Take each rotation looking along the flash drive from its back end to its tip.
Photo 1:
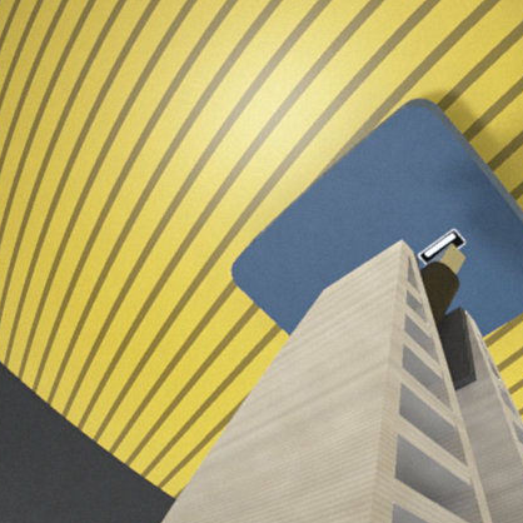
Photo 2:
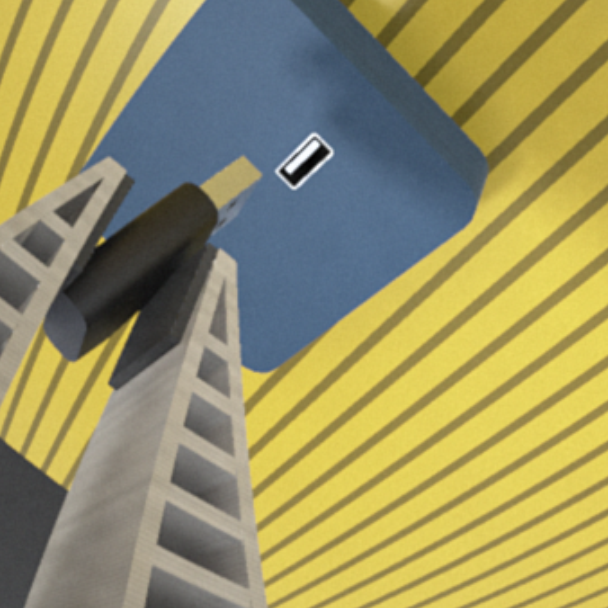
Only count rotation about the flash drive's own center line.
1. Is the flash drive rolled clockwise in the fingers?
no

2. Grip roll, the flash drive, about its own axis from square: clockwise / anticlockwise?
anticlockwise
